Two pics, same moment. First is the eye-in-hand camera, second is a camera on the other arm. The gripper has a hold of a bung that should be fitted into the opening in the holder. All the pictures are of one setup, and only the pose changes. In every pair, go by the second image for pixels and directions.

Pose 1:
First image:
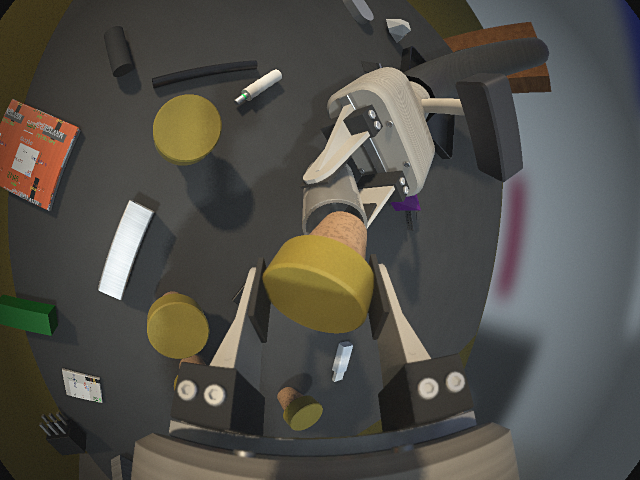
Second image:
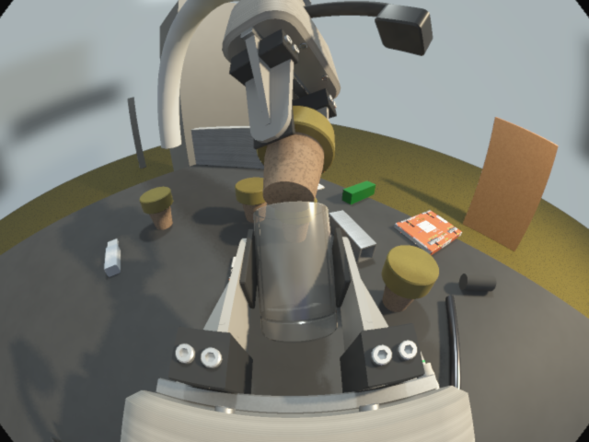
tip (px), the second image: [288, 198]
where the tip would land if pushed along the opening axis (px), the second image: [289, 209]
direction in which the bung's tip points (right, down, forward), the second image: [-0.10, 0.86, -0.50]

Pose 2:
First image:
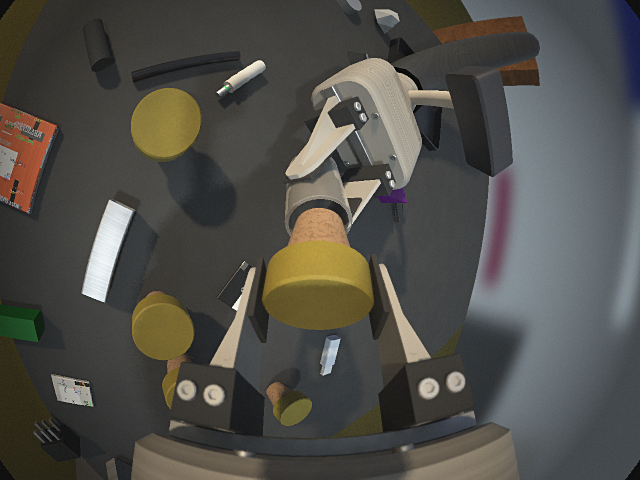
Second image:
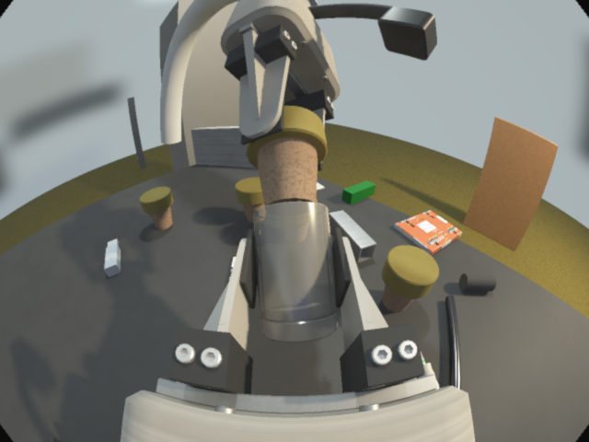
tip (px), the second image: [290, 208]
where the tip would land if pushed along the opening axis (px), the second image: [290, 211]
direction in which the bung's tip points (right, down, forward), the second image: [0.07, 0.95, -0.29]

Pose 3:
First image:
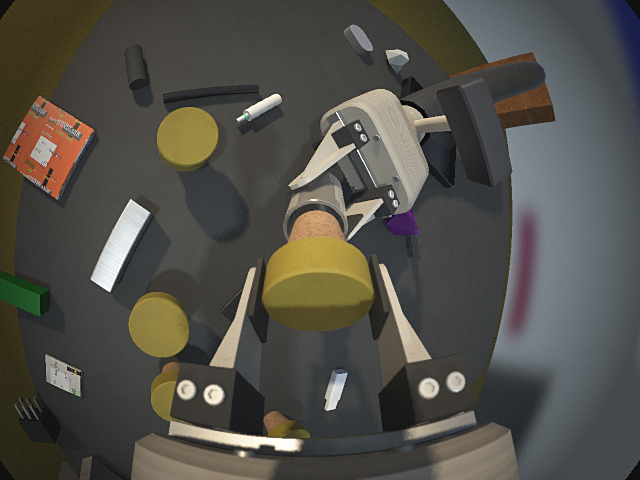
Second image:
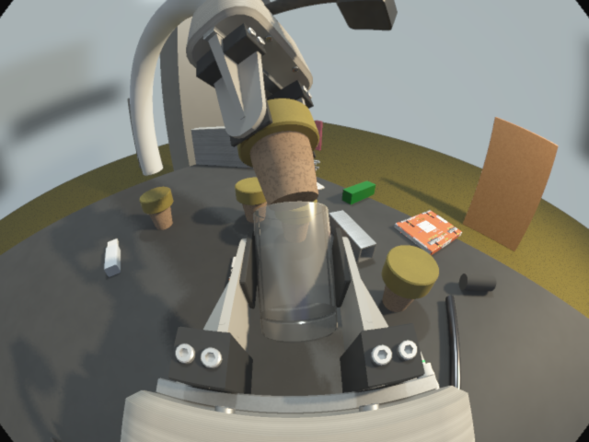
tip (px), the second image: [293, 202]
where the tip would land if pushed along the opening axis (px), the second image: [294, 210]
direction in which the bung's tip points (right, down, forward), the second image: [0.24, 0.94, -0.23]
